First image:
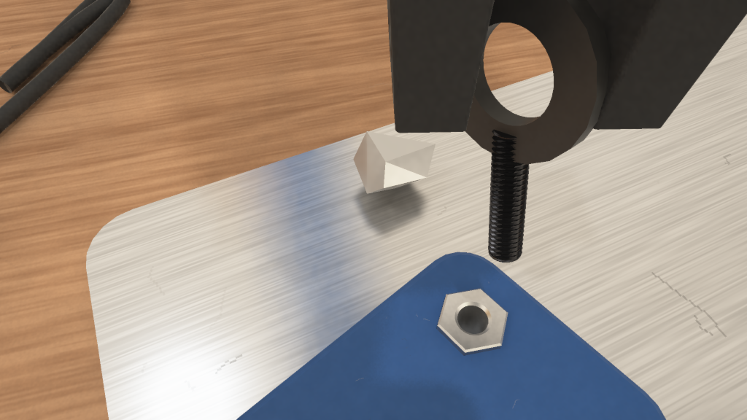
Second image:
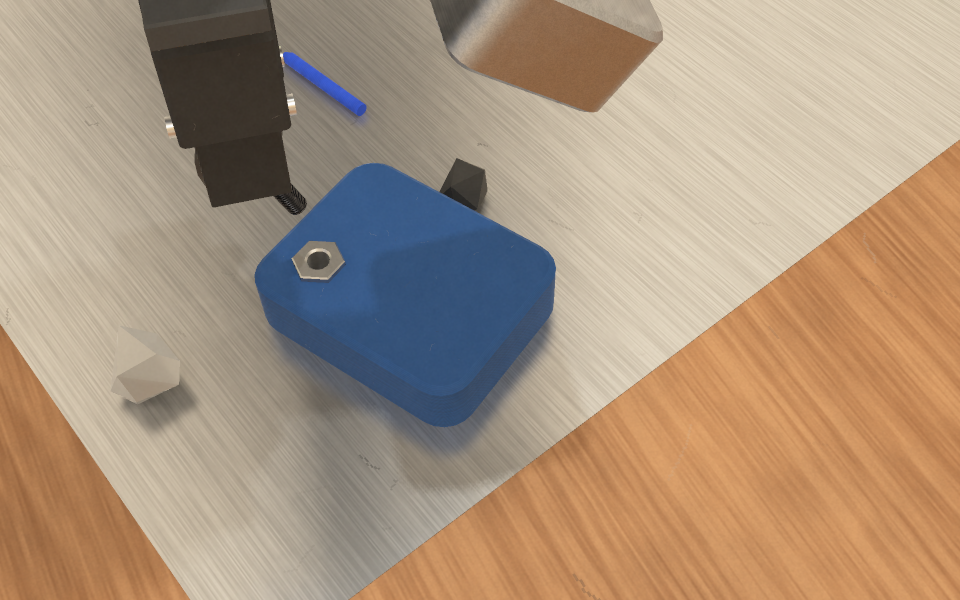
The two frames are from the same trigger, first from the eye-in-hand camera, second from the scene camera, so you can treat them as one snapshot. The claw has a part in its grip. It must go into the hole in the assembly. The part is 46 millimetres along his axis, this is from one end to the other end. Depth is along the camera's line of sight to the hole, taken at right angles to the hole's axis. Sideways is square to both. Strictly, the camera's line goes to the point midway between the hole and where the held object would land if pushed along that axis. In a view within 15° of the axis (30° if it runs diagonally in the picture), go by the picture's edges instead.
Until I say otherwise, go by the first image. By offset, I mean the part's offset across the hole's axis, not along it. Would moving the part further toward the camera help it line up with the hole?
Yes

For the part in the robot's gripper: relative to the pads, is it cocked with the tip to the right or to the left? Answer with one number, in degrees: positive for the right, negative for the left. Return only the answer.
6

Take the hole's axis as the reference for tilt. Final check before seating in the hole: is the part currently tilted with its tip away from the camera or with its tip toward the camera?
It is tilted with its tip 14° toward the camera.

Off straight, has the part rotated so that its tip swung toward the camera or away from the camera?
Toward the camera

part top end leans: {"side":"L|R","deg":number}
{"side":"L","deg":13}

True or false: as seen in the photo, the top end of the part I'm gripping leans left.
True
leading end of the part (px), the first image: (504, 252)
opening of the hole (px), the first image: (473, 318)
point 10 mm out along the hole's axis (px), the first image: (481, 296)
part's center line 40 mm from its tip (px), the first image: (518, 22)
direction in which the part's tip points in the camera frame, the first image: [0.11, 0.81, 0.57]
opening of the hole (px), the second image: (318, 259)
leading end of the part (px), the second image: (297, 205)
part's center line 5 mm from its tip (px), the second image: (289, 197)
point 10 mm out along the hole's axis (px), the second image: (313, 237)
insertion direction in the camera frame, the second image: [0.02, 0.57, 0.82]
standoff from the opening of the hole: 22.1 mm
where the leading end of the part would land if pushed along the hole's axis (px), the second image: (308, 254)
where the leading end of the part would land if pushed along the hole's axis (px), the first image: (482, 308)

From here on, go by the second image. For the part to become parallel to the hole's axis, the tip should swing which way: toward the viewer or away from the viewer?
toward

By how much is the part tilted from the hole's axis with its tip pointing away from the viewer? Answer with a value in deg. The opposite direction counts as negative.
6
